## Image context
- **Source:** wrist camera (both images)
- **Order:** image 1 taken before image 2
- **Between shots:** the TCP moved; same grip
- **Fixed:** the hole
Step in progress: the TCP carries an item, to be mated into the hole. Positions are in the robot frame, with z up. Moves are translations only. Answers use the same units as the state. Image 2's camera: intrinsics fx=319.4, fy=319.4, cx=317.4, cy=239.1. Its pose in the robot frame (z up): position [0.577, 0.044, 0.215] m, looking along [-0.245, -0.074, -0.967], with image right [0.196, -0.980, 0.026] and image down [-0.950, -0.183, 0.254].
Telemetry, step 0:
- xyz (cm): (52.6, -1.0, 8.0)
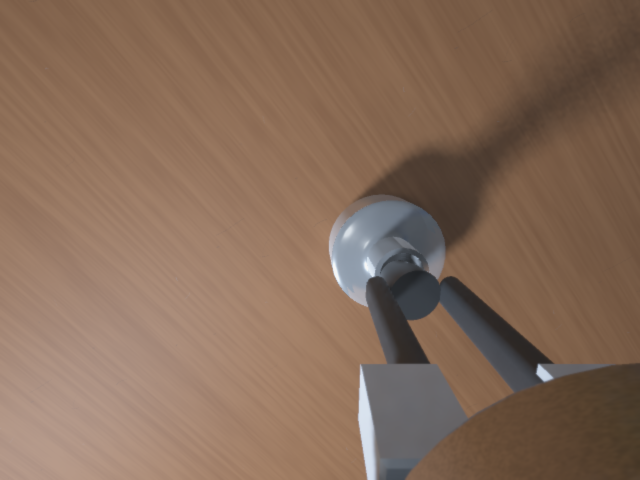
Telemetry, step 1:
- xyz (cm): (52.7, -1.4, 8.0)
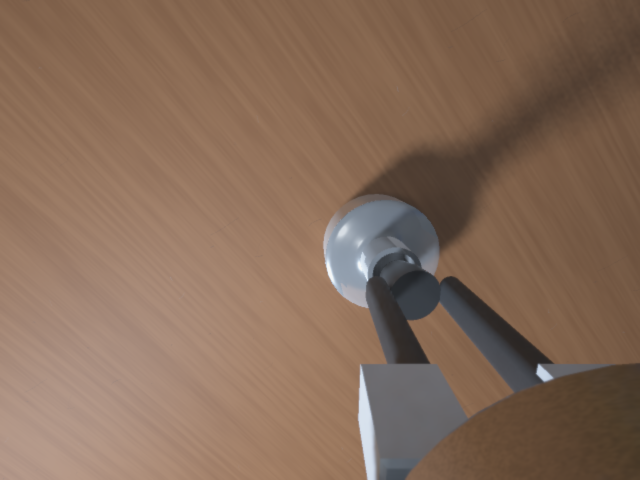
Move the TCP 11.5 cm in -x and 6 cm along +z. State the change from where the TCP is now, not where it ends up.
(-11.5, 0.0, 6.0)
